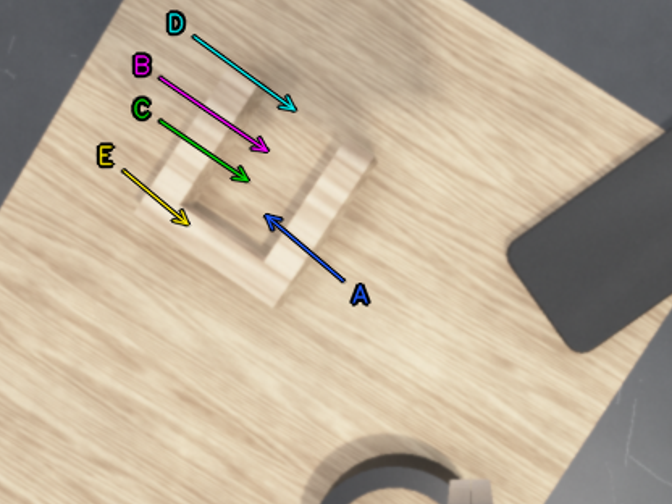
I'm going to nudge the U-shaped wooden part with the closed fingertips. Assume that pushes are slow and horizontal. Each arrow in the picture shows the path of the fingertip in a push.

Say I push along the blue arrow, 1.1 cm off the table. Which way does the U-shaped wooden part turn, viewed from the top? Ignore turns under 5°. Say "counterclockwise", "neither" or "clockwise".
neither
